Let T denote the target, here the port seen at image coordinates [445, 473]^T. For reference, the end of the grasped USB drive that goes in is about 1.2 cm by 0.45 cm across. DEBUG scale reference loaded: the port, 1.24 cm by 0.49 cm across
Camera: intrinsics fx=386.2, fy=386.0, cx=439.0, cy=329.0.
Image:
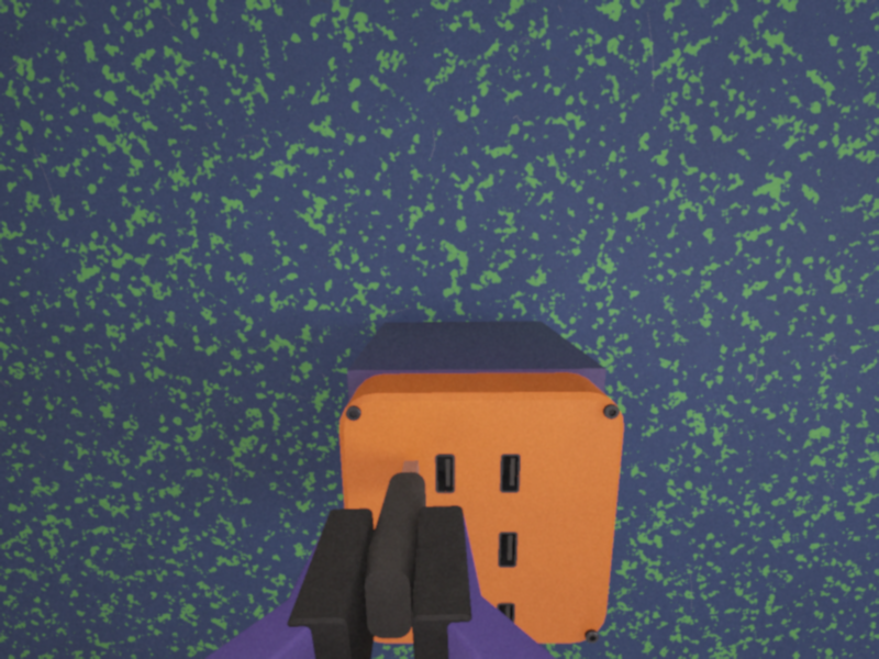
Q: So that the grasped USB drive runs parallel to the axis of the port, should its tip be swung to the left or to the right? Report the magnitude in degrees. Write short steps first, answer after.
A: Tip at [412, 478]
30 mm back along its center line: [400, 543]
If it were straight, that would be at [402, 552]
The difference has a component of 3.0 px to the left
At about 4.27 px/mm, that's 3.0 / 4.27 = 0.7 mm
Its rear end leans asin(0.7 / 30) = 1° that way, so its tip points to the right
Answer: Left, 1°
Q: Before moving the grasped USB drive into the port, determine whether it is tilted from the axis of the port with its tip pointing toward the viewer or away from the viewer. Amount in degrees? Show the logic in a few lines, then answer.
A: If it were straight, the grasped USB drive would be seen about 33° from end-on
It's seen about 28° from end-on
Its rear end leans 33 - 28 = 5° toward the viewer, so its tip points away from the viewer
Answer: Away, 5°
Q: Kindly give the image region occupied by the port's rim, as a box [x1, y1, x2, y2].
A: [437, 456, 452, 491]
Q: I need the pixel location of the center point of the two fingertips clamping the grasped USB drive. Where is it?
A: [399, 554]
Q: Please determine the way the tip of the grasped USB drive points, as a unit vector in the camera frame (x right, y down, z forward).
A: [0.02, -0.12, 0.99]
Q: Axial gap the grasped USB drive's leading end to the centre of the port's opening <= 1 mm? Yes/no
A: No
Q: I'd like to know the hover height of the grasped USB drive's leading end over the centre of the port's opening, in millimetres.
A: 3.4 mm
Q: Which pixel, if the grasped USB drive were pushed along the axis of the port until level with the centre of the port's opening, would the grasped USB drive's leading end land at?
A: [413, 472]
